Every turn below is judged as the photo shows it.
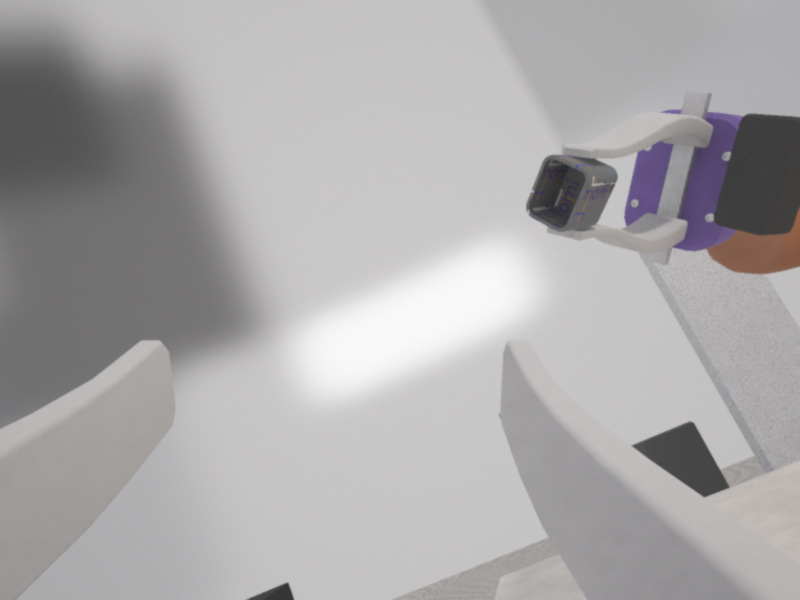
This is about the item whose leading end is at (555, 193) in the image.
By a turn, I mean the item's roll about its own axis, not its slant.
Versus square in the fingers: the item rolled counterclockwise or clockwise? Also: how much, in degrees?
Clockwise, 14 degrees
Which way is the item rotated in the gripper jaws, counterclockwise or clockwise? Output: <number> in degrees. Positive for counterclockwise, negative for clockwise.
-14
